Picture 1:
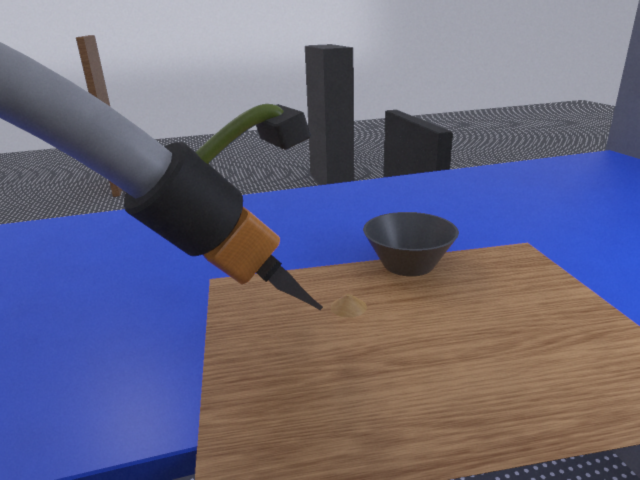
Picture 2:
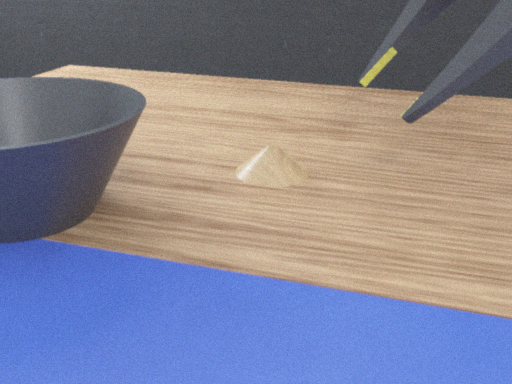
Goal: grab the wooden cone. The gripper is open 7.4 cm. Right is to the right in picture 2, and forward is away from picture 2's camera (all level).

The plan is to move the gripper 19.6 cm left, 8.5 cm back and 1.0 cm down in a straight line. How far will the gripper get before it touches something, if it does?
About 14.7 cm
